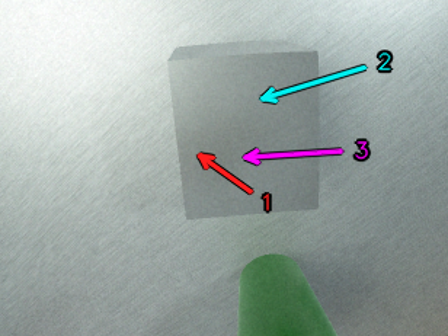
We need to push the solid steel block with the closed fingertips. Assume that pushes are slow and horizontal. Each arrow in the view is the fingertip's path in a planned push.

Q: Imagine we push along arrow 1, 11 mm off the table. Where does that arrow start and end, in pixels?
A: From [250, 191] to [200, 155]

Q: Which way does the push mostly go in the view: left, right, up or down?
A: left

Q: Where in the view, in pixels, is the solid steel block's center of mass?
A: [240, 116]

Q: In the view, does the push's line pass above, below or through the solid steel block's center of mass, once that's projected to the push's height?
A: Below it

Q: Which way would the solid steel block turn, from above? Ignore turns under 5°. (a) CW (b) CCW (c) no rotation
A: a
